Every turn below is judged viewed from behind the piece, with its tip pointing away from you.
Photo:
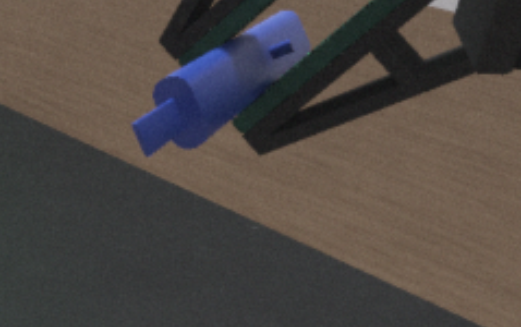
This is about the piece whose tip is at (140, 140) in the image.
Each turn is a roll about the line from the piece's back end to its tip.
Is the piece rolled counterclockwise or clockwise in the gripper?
Counterclockwise
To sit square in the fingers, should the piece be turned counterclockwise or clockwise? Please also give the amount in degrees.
18° clockwise
